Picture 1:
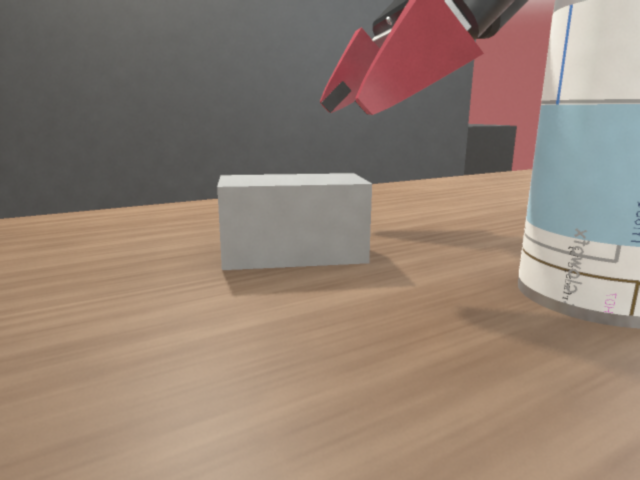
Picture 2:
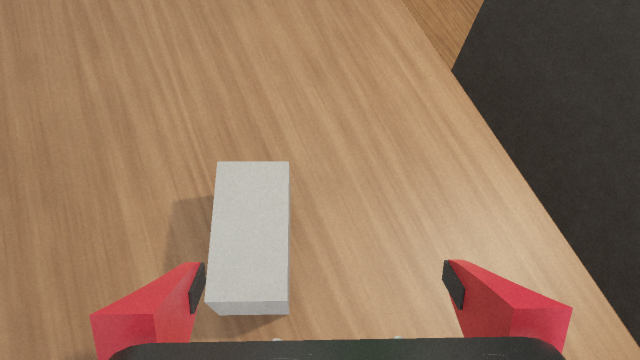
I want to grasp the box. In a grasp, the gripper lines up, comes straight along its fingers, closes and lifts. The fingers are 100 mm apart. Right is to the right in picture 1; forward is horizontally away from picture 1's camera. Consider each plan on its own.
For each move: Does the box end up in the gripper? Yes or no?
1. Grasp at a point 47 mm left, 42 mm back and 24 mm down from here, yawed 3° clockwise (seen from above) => No
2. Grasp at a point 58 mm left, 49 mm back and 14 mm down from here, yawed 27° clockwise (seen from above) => No
